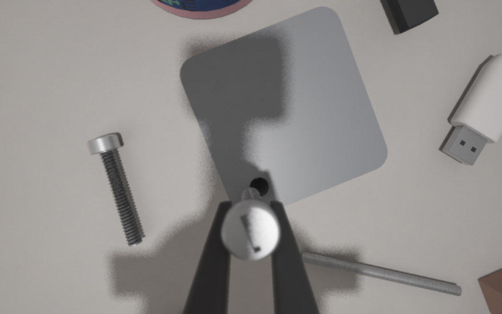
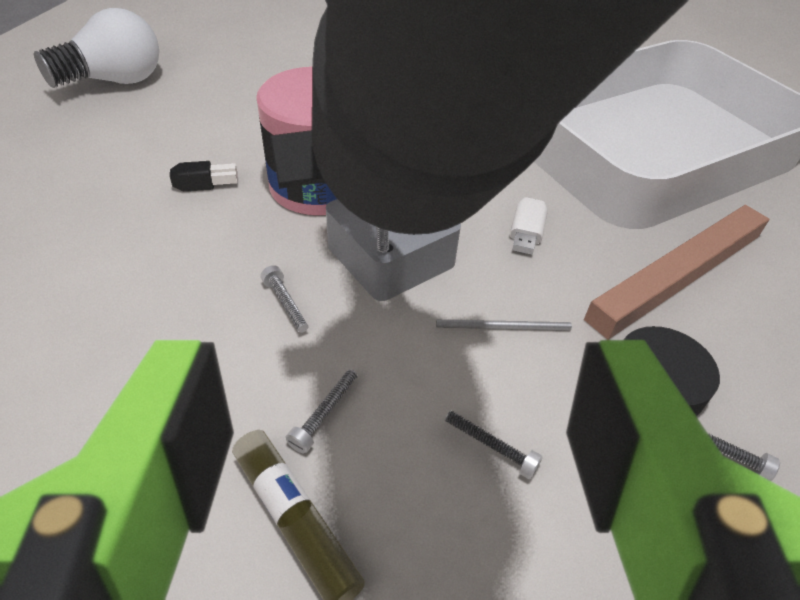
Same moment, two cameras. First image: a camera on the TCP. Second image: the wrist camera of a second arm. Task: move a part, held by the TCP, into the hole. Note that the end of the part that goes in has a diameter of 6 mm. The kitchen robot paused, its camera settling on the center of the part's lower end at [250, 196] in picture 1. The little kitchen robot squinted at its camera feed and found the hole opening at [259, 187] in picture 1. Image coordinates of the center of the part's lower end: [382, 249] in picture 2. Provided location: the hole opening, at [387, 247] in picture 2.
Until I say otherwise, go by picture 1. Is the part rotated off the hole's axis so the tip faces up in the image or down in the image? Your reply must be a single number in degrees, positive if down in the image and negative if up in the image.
1

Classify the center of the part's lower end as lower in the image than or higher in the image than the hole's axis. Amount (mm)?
lower, 2.6 mm

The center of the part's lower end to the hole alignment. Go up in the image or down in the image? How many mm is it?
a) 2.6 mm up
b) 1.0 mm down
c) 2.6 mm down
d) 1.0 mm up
a
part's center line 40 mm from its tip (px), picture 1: [250, 228]
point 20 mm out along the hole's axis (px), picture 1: [263, 198]
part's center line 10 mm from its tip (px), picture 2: [382, 234]
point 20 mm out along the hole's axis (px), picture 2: [388, 217]
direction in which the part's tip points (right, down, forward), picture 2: [-0.01, 0.68, 0.74]
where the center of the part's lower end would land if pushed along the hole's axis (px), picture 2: [382, 252]
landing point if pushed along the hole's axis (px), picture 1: [250, 195]
